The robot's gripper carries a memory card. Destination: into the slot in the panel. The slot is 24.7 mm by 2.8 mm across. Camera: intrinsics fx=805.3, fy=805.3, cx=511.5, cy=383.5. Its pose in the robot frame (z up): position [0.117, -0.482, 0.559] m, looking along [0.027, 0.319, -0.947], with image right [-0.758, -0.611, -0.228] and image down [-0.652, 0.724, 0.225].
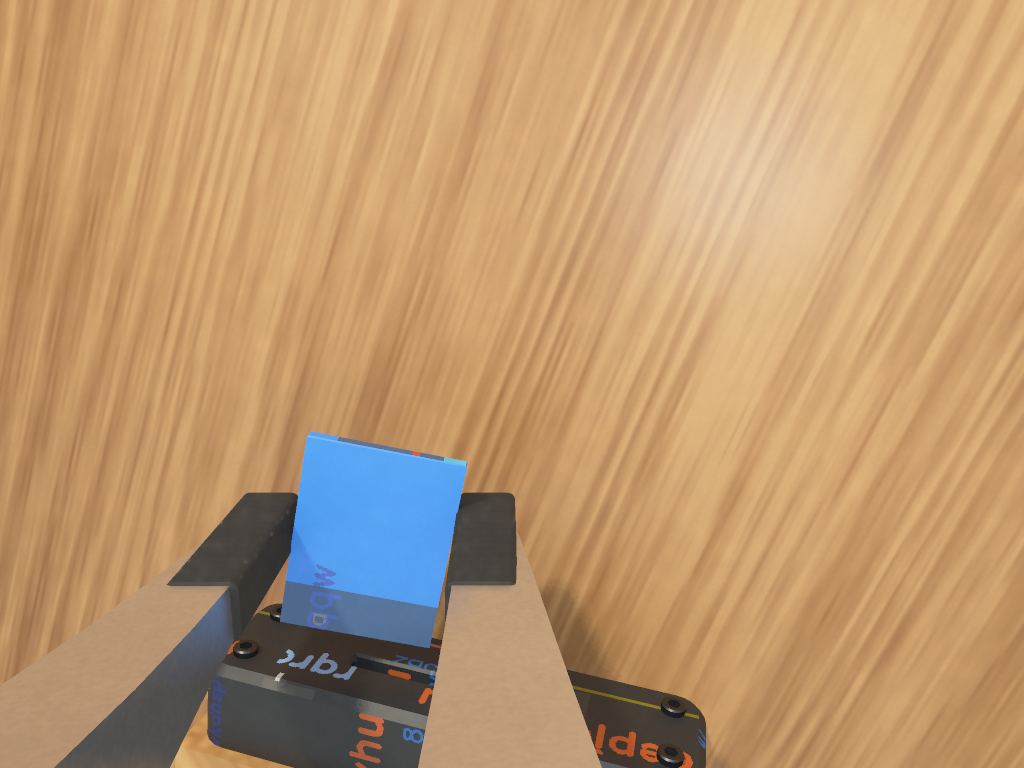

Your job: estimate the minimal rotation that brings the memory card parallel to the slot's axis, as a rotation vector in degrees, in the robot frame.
[0, 0, 6]

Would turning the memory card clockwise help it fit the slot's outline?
Yes.

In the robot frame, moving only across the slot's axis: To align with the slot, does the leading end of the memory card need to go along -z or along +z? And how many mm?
-z, 2.7 mm

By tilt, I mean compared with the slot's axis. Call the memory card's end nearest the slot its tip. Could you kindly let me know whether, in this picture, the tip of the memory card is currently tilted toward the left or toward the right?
The tip is tilted toward the left.

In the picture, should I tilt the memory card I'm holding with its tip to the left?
No

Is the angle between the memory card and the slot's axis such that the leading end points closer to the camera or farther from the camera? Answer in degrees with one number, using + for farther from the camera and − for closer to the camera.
2

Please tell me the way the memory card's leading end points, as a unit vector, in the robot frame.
[-0.45, 0.89, 0.00]
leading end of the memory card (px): (356, 632)
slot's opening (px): (424, 676)
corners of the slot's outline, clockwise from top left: (356, 654), (499, 689), (494, 699), (350, 663)
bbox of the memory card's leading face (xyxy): [279, 615, 430, 649]
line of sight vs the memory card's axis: 56°
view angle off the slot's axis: 55°
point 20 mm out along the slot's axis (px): (434, 565)
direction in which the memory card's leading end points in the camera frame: [-0.20, 0.94, 0.27]
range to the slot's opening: 14.0 cm
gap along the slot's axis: 6.9 mm
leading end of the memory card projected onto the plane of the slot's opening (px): (353, 669)
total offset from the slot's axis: 11.5 mm
